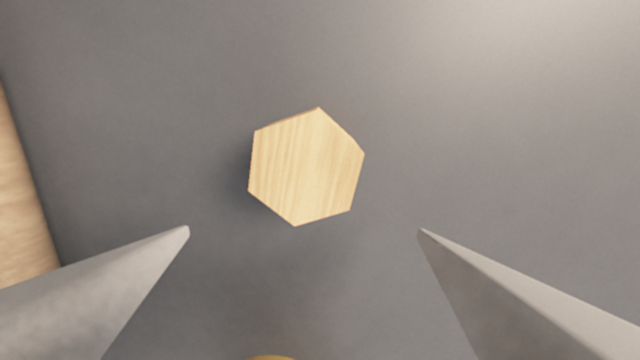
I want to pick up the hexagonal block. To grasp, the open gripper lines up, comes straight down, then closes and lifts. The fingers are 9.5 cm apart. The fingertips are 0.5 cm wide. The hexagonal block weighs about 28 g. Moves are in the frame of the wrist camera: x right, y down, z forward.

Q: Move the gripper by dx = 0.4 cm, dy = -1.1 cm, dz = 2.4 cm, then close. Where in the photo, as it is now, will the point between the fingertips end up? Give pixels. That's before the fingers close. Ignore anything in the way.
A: (312, 200)

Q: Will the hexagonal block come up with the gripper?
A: No

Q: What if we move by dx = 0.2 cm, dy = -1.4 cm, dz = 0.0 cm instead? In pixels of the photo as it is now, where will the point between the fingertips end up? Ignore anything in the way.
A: (306, 199)

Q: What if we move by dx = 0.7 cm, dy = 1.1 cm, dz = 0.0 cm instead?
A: (318, 258)
